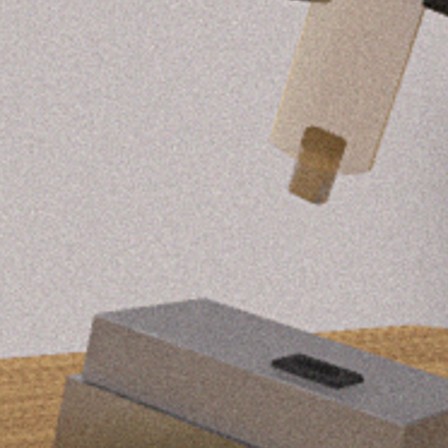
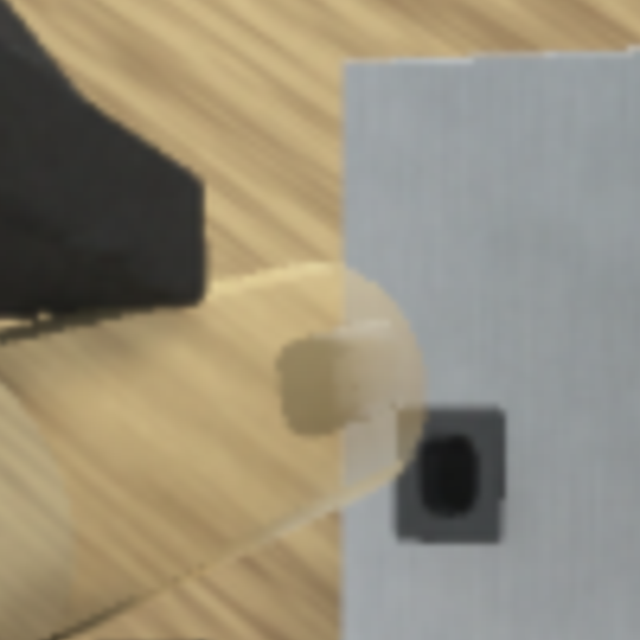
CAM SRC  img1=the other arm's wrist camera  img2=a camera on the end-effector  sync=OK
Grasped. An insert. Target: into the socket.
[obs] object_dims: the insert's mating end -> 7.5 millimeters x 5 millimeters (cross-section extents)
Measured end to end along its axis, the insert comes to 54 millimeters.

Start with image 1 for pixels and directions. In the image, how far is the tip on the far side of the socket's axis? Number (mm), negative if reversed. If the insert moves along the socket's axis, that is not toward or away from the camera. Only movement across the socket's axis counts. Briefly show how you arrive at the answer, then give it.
Image 1: tip at (307, 195), socket at (318, 367)
Image 2: tip at (375, 365), socket at (447, 475)
Let g be the gap along the axis, d the offset away from image 1's camera, and s the offset to the right in image 1
s ≈ -8.6 mm
In image 1 it looks 29.7 mm out along the axis: 0.97 g + 0.24 d = 29.7
In image 2 it looks 4.8 mm out along the axis: 0.25 g - 0.92 d - 0.3 s = 4.8
Solving: g = 29.2 mm, d = 5.5 mm
Final answer: 5.5
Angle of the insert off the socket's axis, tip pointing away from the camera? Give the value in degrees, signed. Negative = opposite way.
14
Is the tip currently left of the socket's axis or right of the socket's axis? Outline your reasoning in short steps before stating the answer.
Tip at (307, 195), socket at (318, 367)
Gap along the axis ≈ 29.3 mm
Pushed straight in, it lands at (273, 349)
Its miss has a component of 48.1 px left
Scale that way ≈ 5.58 px/mm
Offset = 48.1 / 5.58 = 8.6 mm
Final answer: left
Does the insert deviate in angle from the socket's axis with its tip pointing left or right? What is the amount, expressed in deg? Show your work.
Tip at (307, 195)
30 mm back along its center line: (356, 40)
If it were straight, that would be at (343, 29)
The difference has a component of 15.6 px right
At about 5.83 px/mm, that's 15.6 / 5.83 = 2.7 mm
Its rear end leans asin(2.7 / 30) = 5° that way, so its tip points left
Final answer: 5 degrees left
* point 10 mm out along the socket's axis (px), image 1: (330, 314)
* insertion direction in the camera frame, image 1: [-0.19, 0.96, 0.20]
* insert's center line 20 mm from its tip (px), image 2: (252, 408)
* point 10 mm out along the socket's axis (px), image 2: (421, 478)
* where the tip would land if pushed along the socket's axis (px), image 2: (458, 375)
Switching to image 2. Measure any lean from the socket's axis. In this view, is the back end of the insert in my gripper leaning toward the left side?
Yes
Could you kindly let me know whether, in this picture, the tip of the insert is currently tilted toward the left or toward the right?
The tip is tilted toward the right.
